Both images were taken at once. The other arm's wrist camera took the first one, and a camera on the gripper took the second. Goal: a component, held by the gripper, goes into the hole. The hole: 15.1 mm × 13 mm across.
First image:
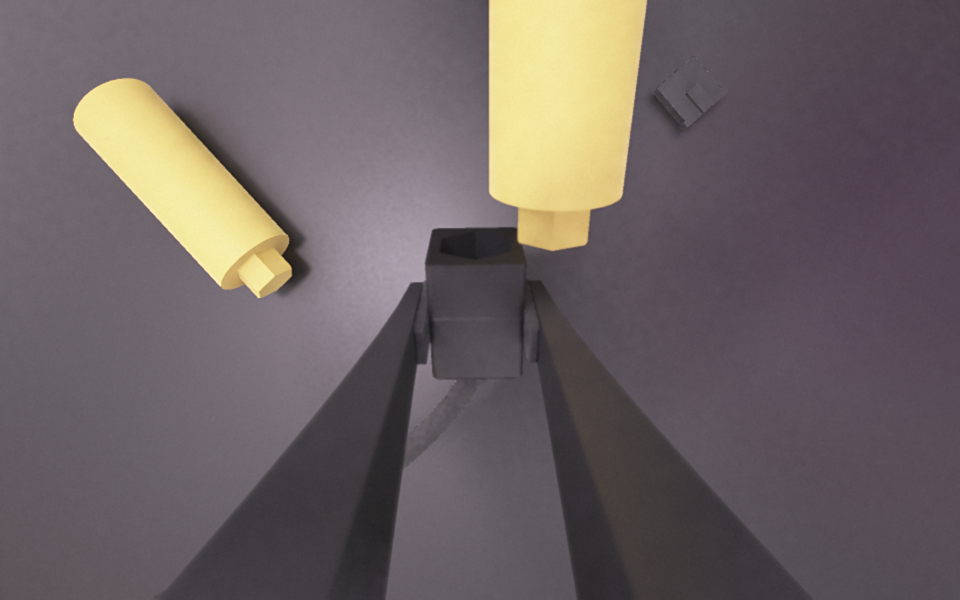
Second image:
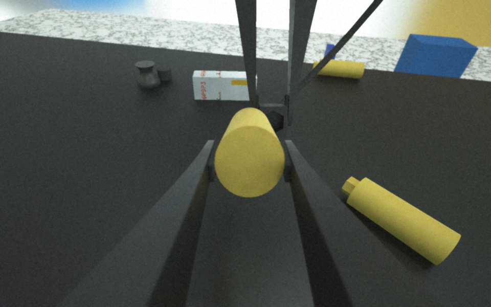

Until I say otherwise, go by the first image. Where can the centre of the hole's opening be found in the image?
[475, 244]
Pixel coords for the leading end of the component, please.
[551, 237]
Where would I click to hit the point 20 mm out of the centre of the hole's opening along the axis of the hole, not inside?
[473, 131]
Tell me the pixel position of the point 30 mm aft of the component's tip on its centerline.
[562, 62]
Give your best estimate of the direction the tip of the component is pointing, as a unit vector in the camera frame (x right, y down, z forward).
[0.01, 0.89, 0.46]
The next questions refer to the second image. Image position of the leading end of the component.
[249, 126]
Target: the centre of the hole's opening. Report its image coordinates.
[273, 122]
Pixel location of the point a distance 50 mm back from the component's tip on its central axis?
[249, 146]
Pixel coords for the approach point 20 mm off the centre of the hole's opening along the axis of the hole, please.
[276, 127]
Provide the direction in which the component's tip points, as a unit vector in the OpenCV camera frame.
[0.02, -0.28, 0.96]
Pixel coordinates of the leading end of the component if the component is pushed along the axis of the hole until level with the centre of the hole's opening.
[249, 126]
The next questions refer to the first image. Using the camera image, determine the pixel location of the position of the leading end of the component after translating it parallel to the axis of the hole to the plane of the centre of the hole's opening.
[551, 238]
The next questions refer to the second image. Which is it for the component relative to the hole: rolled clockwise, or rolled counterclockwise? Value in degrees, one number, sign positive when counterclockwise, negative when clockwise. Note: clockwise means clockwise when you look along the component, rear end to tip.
-7.8
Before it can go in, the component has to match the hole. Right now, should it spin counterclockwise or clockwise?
counterclockwise
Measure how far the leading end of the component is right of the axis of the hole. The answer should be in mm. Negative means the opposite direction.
-14.6
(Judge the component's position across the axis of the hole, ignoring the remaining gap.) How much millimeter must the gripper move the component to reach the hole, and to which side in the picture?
14.6 mm to the right
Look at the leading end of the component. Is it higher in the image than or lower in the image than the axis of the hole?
Lower
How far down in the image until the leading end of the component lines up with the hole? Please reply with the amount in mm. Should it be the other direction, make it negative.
-2.9
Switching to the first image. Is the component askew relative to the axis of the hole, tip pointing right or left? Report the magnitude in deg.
0.0 degrees
